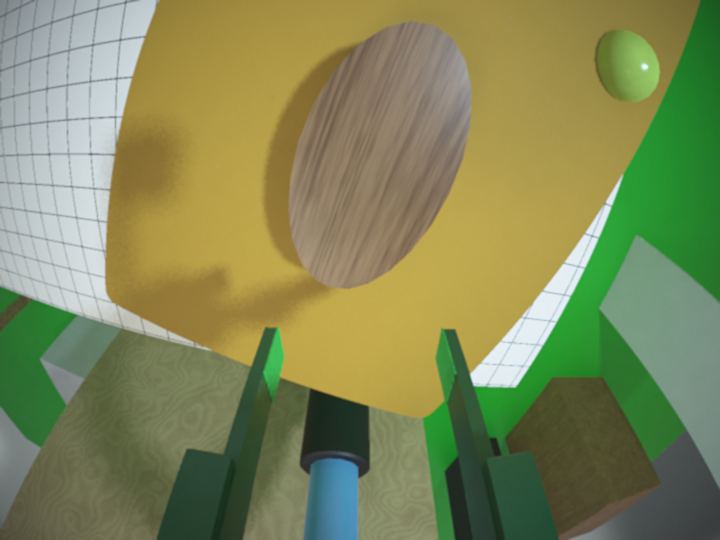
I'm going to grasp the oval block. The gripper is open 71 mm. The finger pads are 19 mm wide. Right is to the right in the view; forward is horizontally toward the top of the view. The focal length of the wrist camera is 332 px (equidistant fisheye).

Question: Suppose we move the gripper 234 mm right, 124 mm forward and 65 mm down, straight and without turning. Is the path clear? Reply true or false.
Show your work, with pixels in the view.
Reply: Path of the gripper's tip: [360, 344] to [686, 122]
Height above the table: 102 mm to 38 mm
Nothing is in the way.
Answer: true

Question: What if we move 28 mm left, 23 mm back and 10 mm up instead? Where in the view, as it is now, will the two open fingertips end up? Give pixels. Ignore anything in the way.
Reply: [230, 386] and [375, 393]

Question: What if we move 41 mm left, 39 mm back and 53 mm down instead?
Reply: [246, 329] and [352, 332]

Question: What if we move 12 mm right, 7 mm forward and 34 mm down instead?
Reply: [314, 289] and [449, 290]

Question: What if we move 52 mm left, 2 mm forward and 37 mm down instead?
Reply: [207, 291] and [328, 294]

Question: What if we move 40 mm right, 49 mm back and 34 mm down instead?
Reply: [368, 364] and [478, 361]

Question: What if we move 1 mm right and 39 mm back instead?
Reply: [294, 395] and [428, 396]

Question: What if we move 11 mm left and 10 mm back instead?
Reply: [261, 355] and [411, 358]
